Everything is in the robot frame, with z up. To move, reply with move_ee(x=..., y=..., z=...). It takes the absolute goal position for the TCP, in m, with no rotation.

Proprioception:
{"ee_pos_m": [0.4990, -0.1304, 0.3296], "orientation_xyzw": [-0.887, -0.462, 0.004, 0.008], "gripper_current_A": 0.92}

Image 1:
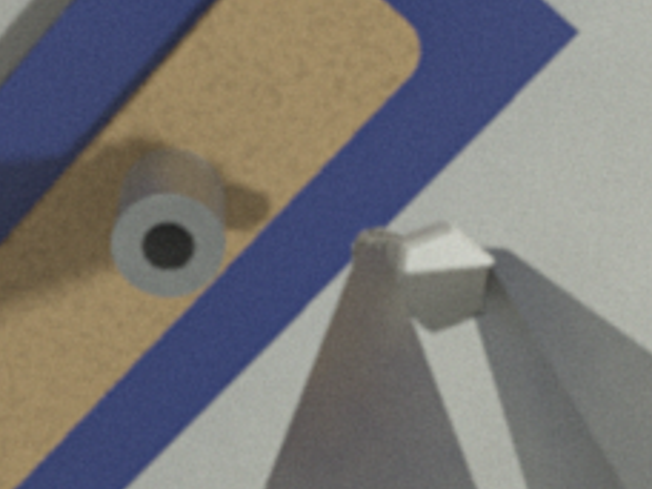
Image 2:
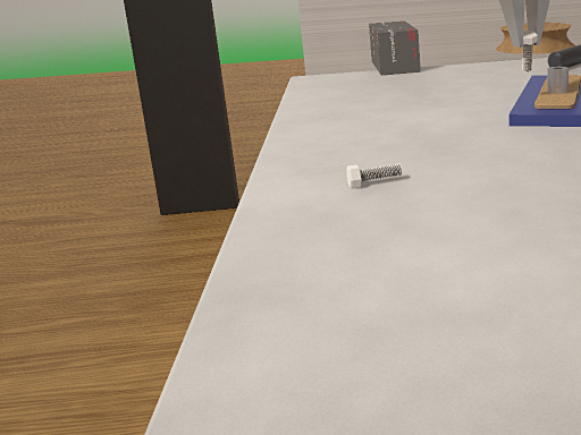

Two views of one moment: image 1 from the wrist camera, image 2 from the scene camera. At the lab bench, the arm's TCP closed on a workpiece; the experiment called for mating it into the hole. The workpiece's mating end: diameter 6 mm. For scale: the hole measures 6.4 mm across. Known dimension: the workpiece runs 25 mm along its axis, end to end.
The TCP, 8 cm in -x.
move_ee(x=0.4190, y=-0.1304, z=0.3296)
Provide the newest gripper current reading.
0.92 A
